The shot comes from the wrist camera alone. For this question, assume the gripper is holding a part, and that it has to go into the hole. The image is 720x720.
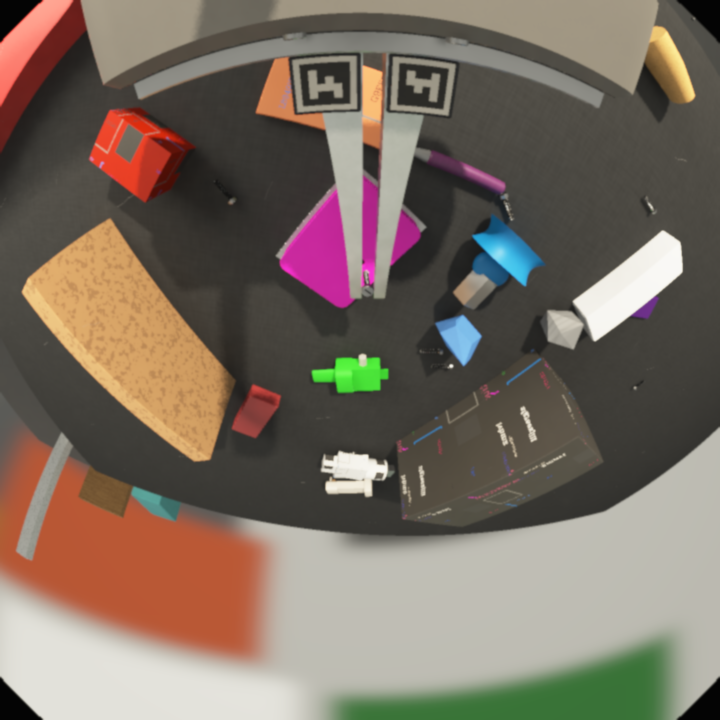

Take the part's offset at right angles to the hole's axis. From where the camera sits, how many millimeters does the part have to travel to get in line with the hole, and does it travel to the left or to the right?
2 mm, to the left

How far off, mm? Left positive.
-2 mm

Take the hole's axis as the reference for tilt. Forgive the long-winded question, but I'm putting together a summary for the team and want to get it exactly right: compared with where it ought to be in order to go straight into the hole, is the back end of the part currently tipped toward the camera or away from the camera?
Away

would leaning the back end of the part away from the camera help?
no
